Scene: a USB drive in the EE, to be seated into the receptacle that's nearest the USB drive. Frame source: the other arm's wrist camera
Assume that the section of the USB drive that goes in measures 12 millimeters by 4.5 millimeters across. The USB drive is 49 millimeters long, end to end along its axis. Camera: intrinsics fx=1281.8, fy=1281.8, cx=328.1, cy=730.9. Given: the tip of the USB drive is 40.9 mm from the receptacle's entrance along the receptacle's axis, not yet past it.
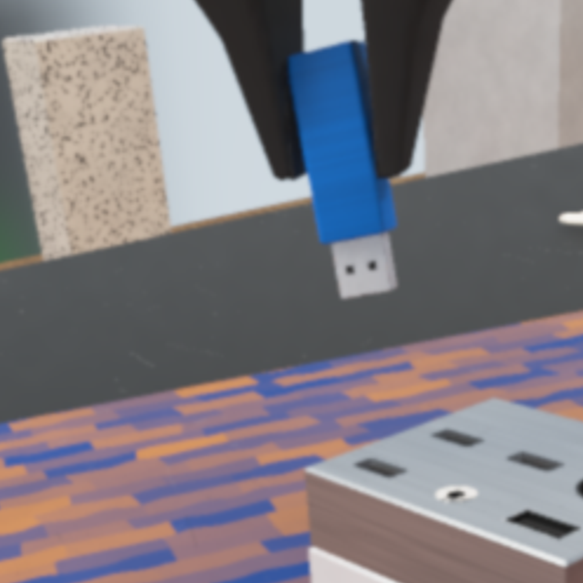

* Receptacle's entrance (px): (379, 467)
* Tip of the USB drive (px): (369, 293)
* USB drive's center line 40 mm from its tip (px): (334, 96)
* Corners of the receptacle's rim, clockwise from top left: (354, 464), (370, 459), (405, 470), (389, 477)
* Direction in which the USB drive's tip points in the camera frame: [0.20, 0.90, 0.38]
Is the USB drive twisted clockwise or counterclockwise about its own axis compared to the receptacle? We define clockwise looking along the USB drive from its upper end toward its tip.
Counterclockwise
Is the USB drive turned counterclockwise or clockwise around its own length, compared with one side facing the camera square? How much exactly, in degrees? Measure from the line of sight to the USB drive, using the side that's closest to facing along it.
Clockwise, 20.3 deg
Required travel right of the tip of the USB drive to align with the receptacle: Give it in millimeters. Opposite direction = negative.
0
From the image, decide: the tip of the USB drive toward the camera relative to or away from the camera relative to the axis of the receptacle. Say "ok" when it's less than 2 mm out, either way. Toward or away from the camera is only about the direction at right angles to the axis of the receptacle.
ok
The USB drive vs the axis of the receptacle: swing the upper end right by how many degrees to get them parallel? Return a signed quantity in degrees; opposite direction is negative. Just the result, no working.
7.0
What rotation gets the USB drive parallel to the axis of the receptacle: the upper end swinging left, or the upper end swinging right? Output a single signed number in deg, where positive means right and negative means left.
7.0
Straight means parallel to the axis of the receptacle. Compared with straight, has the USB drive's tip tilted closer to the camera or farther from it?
Closer to the camera.
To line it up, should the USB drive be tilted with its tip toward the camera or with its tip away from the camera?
Tilt it 9.1° with its tip away from the camera.
